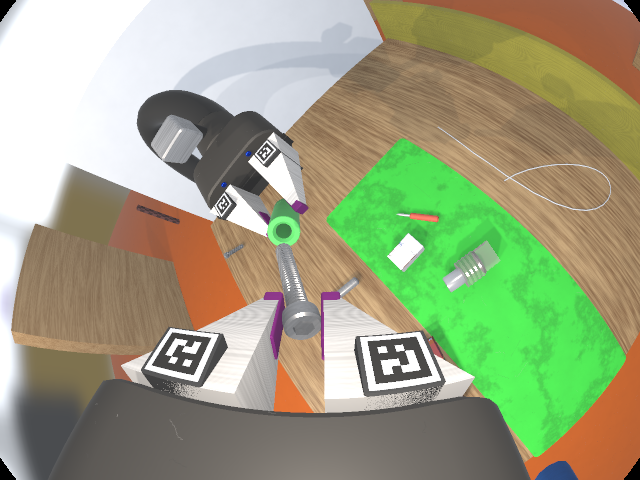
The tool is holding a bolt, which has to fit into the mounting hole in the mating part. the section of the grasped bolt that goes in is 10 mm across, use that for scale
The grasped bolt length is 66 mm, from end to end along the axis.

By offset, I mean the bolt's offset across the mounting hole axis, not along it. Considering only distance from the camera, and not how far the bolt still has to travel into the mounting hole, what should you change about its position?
Move it closer to the camera
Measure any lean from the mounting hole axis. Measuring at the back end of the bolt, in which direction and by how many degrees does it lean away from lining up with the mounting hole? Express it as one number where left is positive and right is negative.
-9°
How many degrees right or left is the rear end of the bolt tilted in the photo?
9° right.
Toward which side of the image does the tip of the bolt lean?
Left
